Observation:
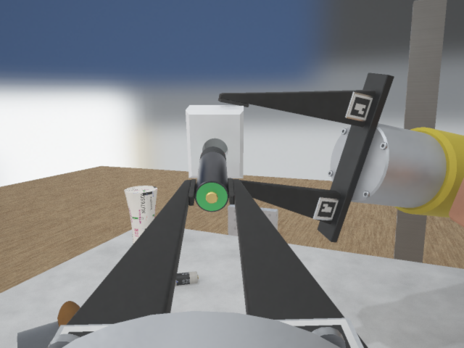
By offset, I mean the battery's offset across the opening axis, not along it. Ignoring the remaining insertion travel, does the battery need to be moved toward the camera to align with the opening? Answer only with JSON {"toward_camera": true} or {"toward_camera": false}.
{"toward_camera": true}

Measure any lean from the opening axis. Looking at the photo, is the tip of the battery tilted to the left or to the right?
To the left.

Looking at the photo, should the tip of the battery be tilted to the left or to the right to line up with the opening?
To the right.

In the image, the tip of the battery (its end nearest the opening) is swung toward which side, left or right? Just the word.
left
